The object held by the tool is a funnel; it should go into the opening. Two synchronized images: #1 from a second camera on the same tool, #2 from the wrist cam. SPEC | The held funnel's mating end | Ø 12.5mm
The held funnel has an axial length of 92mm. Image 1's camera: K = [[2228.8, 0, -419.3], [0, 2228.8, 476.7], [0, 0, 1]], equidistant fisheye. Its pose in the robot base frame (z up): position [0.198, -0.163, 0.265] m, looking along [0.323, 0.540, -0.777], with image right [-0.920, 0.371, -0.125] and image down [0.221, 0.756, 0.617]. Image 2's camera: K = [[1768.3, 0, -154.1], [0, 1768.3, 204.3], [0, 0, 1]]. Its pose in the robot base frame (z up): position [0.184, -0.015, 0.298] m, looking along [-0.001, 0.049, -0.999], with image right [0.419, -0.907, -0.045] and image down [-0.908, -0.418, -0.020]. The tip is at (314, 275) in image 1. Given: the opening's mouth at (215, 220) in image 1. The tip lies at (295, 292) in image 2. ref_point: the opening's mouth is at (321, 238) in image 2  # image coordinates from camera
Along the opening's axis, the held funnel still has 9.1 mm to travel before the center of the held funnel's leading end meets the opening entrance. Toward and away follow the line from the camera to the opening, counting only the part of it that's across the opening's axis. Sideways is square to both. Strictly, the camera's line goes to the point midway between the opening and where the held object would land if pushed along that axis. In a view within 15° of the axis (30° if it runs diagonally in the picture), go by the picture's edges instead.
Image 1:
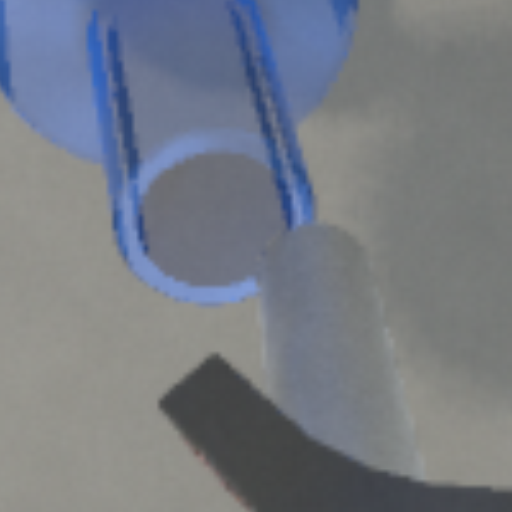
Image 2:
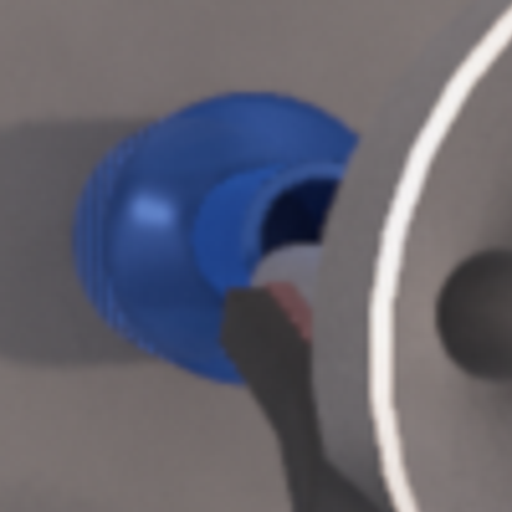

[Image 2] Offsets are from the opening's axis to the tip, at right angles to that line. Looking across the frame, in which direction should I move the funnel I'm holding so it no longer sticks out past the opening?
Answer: To the right.
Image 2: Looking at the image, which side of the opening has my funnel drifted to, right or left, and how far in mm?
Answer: Left, 5 mm
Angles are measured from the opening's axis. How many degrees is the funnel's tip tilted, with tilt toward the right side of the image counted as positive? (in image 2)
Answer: -7.0°
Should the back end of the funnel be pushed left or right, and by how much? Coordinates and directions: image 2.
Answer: Left, 7.0°
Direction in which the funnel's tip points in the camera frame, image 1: [0.21, -0.54, 0.82]
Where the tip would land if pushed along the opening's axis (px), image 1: (299, 219)
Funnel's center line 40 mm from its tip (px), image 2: (449, 309)
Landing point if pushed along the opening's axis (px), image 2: (278, 290)
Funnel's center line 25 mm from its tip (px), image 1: (338, 426)
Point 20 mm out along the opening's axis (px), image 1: (241, 349)
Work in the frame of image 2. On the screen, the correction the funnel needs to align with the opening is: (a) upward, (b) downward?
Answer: (a) upward
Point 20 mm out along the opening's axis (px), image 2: (365, 238)
